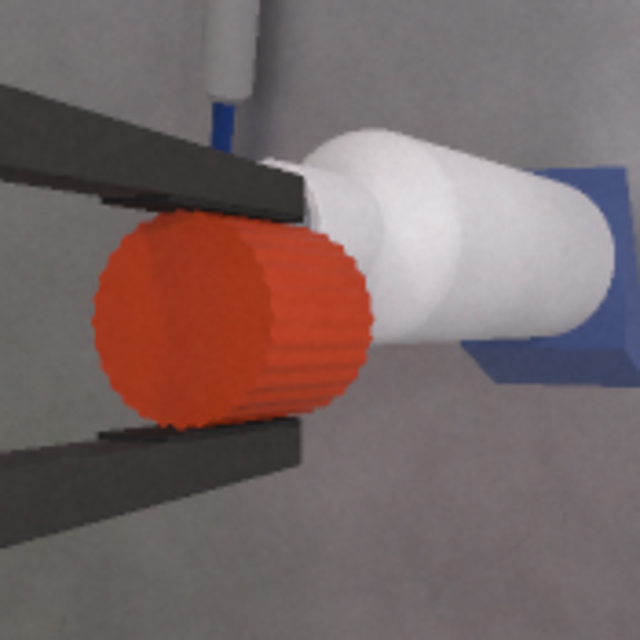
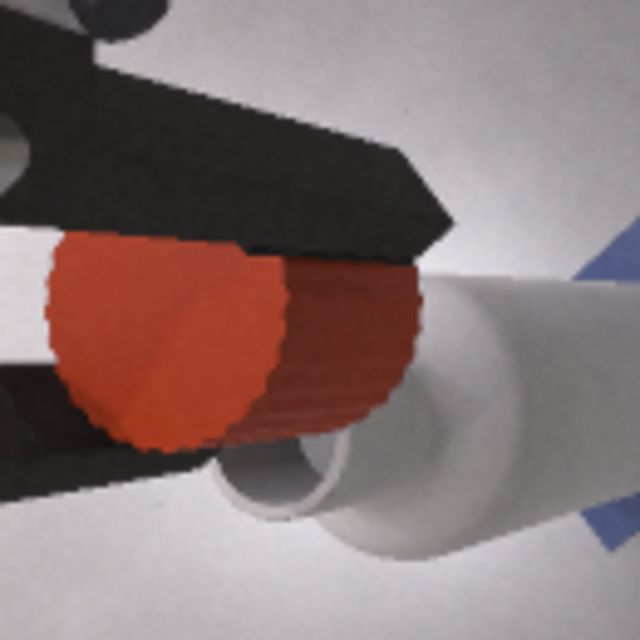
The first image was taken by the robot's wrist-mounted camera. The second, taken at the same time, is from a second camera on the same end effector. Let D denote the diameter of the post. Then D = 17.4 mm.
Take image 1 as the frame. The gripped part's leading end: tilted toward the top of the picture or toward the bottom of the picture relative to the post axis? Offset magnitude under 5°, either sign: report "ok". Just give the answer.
ok
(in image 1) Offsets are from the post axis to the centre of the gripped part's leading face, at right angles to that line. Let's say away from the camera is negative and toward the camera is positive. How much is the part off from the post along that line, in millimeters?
+6.4 mm
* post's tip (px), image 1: (266, 224)
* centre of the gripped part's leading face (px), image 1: (290, 320)
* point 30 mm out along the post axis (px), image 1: (77, 201)
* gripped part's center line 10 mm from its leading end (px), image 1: (239, 319)
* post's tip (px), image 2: (273, 434)
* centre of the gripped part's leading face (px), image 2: (312, 307)
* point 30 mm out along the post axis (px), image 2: (31, 467)
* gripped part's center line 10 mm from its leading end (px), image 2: (242, 306)
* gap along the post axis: 2.3 mm
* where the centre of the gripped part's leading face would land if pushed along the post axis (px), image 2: (326, 307)
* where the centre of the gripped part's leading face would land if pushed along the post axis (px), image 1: (301, 320)
